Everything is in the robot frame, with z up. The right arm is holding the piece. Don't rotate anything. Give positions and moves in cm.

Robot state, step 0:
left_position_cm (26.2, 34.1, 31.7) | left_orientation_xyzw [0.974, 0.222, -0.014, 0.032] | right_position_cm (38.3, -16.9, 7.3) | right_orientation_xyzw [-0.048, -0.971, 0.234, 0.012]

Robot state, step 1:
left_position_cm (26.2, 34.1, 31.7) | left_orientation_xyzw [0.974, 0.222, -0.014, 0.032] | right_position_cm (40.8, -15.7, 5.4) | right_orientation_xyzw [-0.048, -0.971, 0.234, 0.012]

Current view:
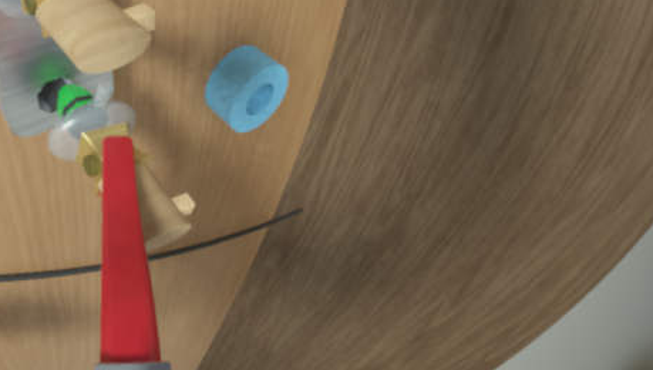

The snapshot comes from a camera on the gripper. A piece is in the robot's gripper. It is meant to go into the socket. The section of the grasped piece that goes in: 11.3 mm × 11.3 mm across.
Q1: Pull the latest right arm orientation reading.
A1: [-0.048, -0.971, 0.234, 0.012]
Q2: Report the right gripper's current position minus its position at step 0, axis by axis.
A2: (2.5, 1.2, -1.9)
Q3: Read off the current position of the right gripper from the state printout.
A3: (40.8, -15.7, 5.4)
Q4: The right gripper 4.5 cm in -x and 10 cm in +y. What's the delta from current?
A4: (-4.5, 10.0, 0.0)
